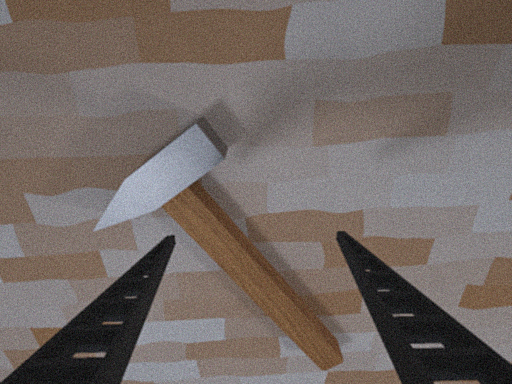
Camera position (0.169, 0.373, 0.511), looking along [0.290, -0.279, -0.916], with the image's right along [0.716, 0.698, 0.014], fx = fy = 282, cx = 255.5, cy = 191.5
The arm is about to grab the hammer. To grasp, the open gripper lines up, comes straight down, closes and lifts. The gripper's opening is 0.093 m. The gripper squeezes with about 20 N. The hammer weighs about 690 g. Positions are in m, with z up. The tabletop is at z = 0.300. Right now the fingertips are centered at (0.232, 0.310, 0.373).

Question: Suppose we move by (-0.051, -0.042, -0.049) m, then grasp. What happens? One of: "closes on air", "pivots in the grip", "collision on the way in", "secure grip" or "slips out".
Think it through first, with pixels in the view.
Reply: Open fingertips: (100, 196) and (228, 193)
Their height above the table: 0.024 m
Way in: clear.
The fingers overlap it by 0.005 m from their tips.
Width at the pads: 0.047 m
Once gripped, the pads press on it about 20° from head-on.
Weight: about 690 g
Center of mass: (179, 189), 0.024 m horizontally from the middle of where it's gripped
That's more twist than the pads can resist.
Answer: pivots in the grip
